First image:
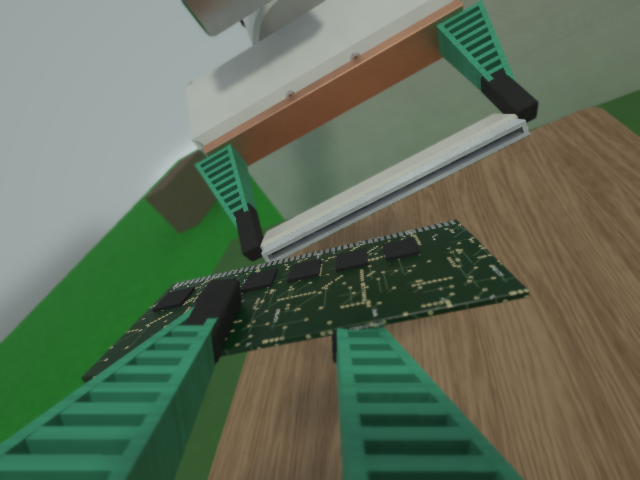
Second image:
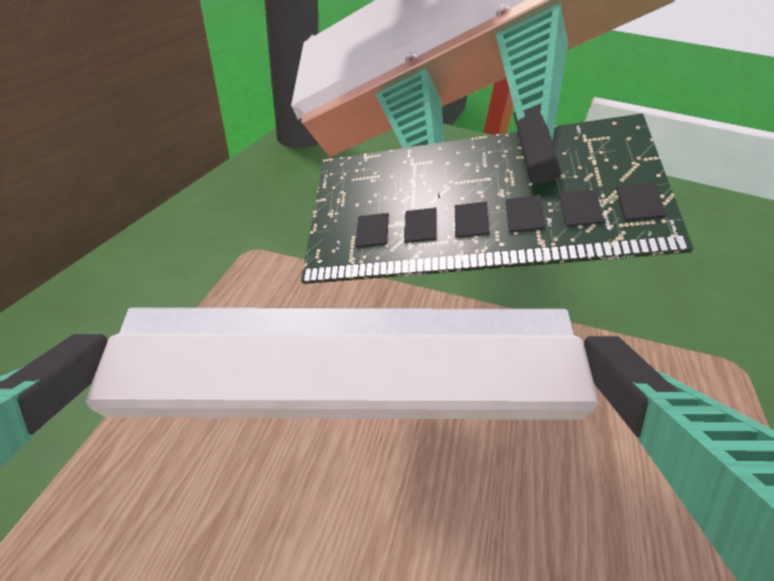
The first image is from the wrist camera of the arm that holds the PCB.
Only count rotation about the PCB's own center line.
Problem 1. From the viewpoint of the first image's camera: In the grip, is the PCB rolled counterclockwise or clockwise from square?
counterclockwise

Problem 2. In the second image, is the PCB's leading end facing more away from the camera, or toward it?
toward
